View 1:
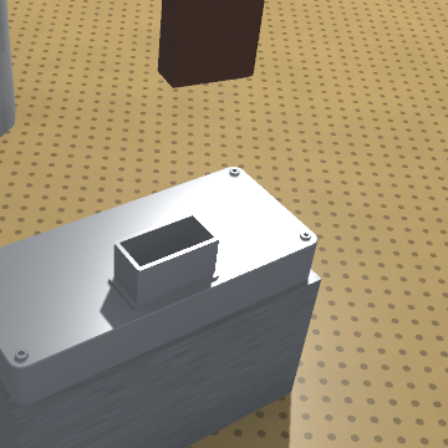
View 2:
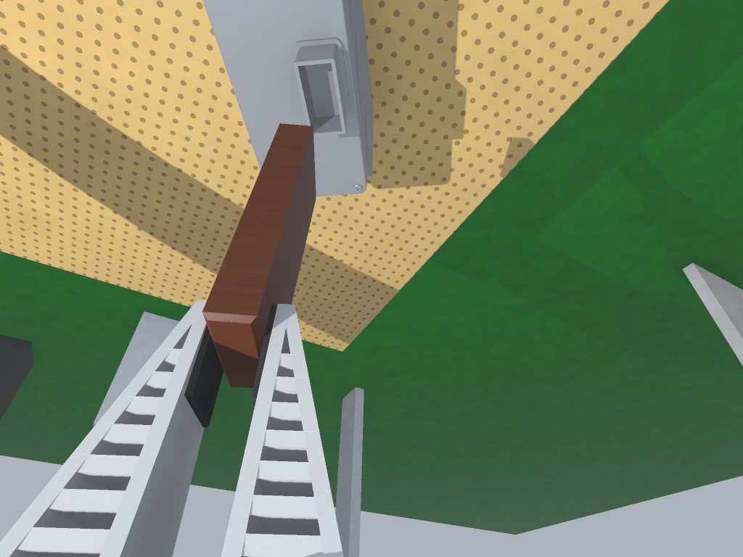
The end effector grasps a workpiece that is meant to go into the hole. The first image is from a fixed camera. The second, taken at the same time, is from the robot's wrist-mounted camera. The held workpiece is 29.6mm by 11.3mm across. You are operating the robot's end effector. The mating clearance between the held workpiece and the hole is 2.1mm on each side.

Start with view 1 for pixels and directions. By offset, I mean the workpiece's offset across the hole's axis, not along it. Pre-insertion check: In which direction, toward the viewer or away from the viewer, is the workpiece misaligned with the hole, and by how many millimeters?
Away from the viewer, 6 mm
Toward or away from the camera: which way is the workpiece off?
Away from the camera
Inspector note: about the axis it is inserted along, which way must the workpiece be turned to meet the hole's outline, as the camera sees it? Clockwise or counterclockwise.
counterclockwise
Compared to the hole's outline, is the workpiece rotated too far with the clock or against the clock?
with
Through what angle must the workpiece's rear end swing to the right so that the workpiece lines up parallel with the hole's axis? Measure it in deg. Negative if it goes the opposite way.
-1
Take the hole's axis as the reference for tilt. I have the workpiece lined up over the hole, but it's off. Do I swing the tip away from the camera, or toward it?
Away from the camera.
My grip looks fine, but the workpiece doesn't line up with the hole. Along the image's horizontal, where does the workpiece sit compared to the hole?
To the right of it.
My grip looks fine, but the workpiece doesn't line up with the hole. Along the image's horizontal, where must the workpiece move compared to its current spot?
To the left of it.
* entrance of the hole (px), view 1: (167, 240)
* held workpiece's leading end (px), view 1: (205, 76)
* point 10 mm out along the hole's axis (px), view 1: (168, 220)
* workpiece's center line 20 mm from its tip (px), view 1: (211, 17)
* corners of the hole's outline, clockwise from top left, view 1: (119, 242), (192, 215), (214, 237), (140, 266)
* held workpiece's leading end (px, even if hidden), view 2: (299, 161)
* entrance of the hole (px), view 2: (321, 100)
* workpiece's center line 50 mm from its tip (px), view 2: (270, 257)
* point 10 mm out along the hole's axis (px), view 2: (319, 110)
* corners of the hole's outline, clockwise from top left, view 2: (297, 66), (331, 62), (342, 131), (312, 133)
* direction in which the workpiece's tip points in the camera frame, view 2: [0.05, -0.73, 0.69]
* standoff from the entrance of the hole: 67 mm
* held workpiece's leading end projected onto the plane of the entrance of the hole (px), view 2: (317, 78)
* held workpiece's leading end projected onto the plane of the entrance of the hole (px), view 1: (190, 232)
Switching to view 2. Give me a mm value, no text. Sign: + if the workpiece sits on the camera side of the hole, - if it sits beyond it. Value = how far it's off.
10
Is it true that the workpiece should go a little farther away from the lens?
Yes
